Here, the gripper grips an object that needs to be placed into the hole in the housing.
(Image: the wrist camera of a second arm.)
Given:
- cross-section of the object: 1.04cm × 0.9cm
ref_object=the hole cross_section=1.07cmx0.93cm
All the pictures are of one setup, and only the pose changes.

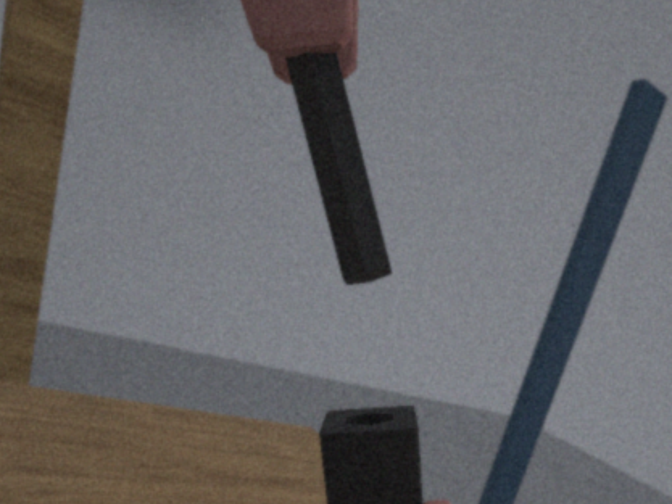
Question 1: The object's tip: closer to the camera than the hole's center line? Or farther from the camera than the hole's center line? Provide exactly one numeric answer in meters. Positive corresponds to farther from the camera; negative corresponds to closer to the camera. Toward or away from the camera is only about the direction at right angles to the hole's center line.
-0.0008
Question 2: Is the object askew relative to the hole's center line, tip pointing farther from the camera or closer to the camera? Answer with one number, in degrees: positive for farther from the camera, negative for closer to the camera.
-14
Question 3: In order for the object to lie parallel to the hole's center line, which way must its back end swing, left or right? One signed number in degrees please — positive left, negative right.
-10
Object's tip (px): [368, 276]

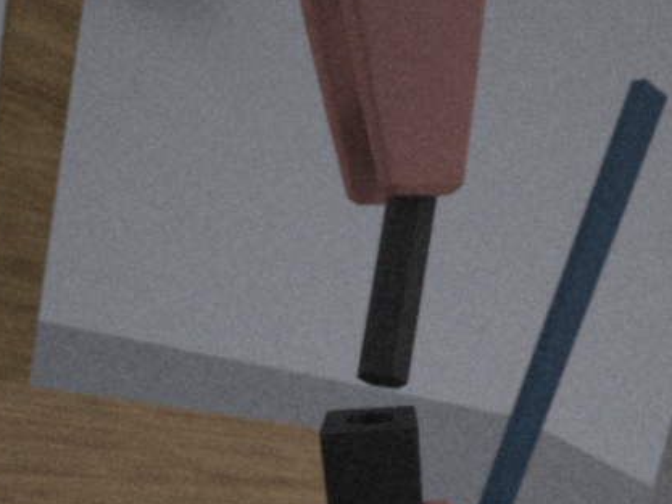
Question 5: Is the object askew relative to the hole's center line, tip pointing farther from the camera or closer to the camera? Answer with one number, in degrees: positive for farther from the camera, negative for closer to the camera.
-26
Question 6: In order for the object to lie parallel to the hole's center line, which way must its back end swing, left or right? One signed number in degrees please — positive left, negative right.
13
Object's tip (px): [382, 381]

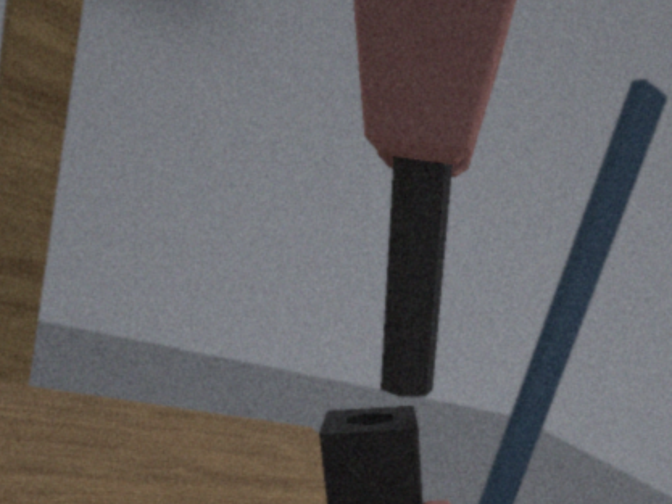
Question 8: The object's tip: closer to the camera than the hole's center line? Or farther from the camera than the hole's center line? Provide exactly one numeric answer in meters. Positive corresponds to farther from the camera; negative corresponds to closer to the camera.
-0.0045
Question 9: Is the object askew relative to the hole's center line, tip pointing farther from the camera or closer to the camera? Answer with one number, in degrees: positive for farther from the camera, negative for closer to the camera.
5
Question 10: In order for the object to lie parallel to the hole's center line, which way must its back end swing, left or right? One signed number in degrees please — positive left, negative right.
7
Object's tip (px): [406, 390]
